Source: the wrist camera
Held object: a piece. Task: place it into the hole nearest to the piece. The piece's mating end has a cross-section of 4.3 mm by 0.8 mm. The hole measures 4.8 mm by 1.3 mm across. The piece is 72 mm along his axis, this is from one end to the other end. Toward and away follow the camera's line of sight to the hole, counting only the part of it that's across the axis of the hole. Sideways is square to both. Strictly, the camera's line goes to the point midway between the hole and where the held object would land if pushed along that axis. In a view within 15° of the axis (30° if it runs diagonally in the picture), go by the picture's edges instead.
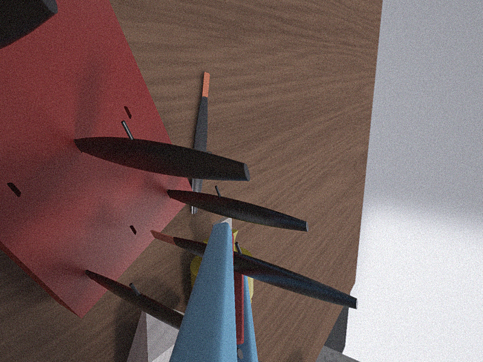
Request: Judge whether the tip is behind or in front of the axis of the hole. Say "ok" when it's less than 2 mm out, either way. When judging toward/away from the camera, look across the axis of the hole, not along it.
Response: ok

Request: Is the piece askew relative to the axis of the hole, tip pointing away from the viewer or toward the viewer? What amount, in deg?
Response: 0°

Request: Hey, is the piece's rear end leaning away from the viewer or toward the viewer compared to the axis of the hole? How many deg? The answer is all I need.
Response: 0°

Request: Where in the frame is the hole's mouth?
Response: (133, 229)

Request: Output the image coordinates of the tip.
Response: (152, 233)

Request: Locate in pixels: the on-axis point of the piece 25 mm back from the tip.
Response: (205, 251)

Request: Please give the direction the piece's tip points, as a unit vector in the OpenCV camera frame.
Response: [-0.83, -0.15, 0.53]

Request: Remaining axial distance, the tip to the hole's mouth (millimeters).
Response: 8.5 mm

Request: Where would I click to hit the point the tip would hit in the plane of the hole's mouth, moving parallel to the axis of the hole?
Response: (137, 227)

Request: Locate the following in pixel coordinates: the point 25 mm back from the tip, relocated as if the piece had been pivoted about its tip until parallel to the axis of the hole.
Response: (205, 251)
